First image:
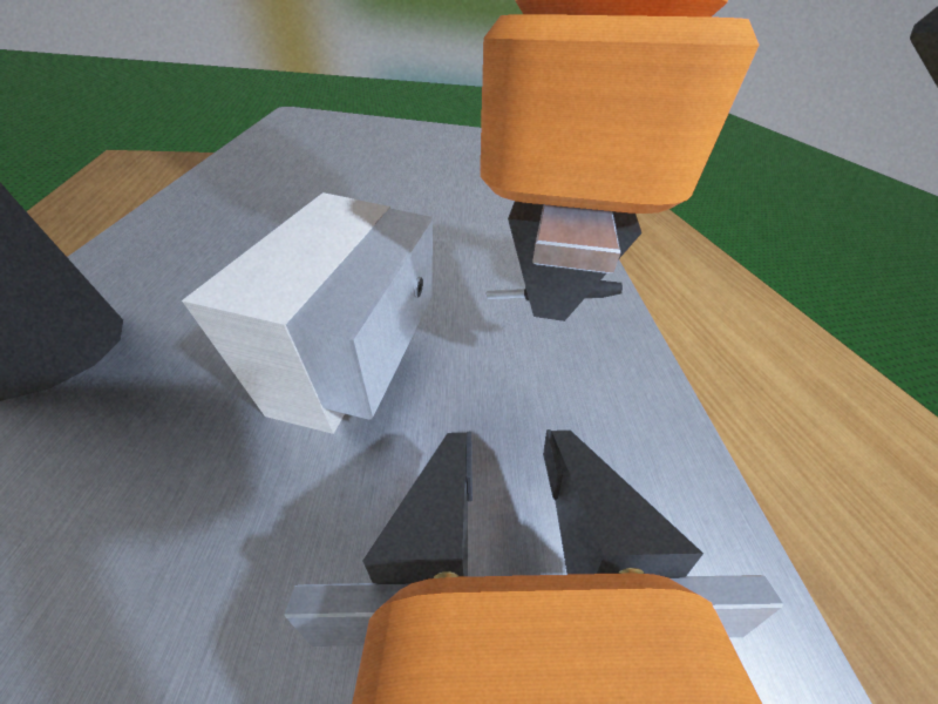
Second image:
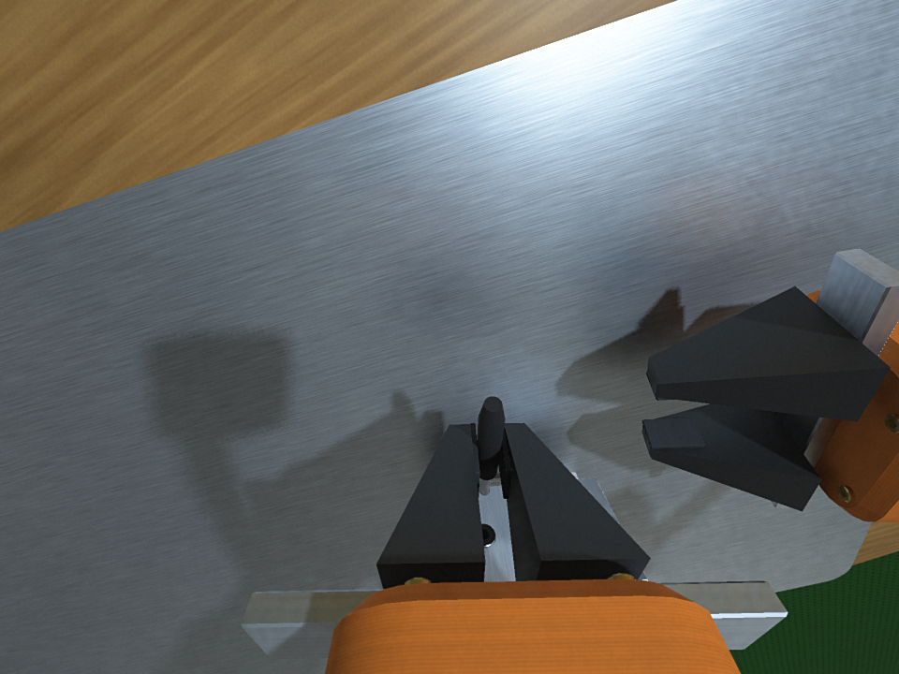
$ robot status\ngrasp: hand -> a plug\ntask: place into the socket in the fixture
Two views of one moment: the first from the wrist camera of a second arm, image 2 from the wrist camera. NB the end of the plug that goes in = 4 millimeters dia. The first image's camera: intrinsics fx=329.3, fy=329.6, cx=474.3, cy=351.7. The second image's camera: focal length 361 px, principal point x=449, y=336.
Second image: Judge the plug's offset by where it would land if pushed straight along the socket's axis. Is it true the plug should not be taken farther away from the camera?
No

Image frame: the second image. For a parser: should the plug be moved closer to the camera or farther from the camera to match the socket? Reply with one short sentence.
It should be moved farther from the camera.

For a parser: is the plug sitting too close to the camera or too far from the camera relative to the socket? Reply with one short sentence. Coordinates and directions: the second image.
It is too close to the camera.

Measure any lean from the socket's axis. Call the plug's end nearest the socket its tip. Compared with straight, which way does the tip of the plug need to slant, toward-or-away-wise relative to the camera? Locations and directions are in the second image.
Toward the camera

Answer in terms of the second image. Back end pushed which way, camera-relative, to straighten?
Away from the camera.

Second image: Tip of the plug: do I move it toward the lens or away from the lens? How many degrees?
Toward the lens, 18°

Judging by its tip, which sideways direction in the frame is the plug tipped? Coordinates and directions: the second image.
Left
